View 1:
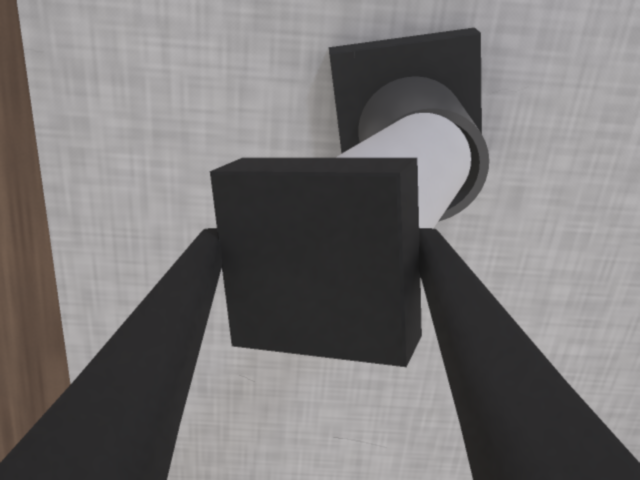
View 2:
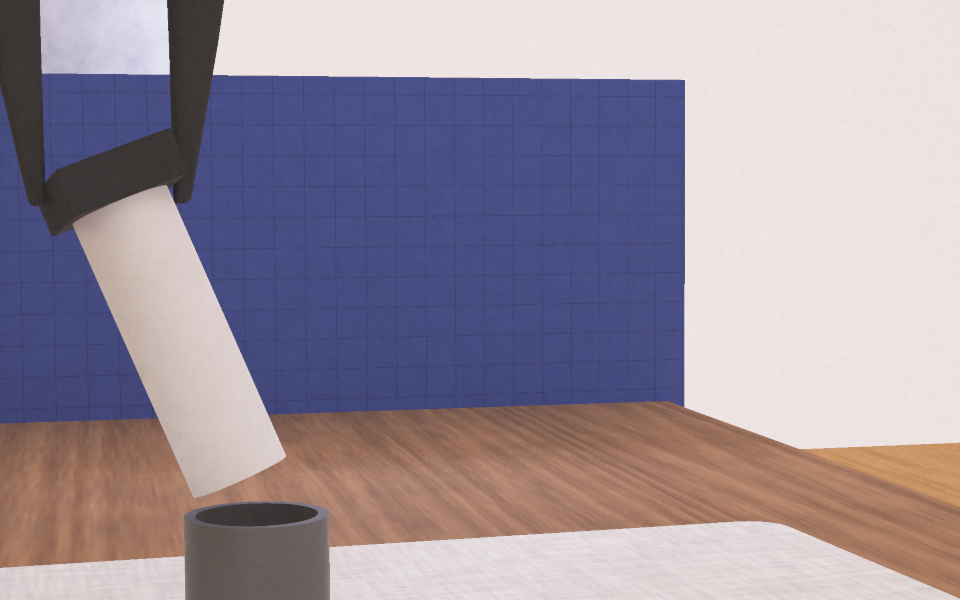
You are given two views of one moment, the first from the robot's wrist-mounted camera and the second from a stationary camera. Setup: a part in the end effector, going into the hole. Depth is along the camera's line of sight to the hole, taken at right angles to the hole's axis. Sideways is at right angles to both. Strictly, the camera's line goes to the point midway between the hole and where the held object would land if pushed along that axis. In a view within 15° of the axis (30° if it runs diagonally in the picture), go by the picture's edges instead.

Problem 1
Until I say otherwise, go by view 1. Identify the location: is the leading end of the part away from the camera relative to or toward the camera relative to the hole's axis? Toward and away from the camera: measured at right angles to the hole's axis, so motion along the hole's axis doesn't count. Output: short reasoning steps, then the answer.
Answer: View 1: leading end at [424, 159], hole at [427, 168]
View 2: leading end at [240, 476], hole at [256, 514]
Let g be the gap along the axis, d the offset away from view 1's camera, and s the offset to the right in view 1
s ≈ 0.1 mm
In view 1 it looks -2.9 mm out along the axis: 0.41 g + 0.91 d = -2.9
In view 2 it looks 10.3 mm out along the axis: 0.98 g - 0.15 d + 0.11 s = 10.3
Solving: g = 9.4 mm, d = -7.4 mm
=> Toward

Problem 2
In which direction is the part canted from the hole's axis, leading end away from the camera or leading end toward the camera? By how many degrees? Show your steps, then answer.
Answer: Leading end at [424, 159]
50 mm back along its center line: [377, 203]
If it were straight, that would be at [457, 240]
The difference has a component of 56.5 px toward the camera
At about 3.91 px/mm, that's 56.5 / 3.91 = 14.5 mm
Its tail end leans asin(14.5 / 50) = 17° that way, so its leading end points away from the camera
=> Away, 17 degrees

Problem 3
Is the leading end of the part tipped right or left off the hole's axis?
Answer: Right
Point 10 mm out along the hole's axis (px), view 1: [432, 181]
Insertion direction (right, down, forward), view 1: [-0.01, -0.48, 0.88]
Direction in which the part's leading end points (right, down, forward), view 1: [0.36, -0.31, 0.88]
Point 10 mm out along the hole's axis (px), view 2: [256, 477]
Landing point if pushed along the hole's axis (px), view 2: [240, 510]
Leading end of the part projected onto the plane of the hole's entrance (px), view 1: [419, 148]

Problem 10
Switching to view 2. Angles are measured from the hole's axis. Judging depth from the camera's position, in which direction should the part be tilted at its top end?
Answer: Toward the camera's position

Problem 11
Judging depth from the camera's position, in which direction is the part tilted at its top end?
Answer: Away from the camera's position
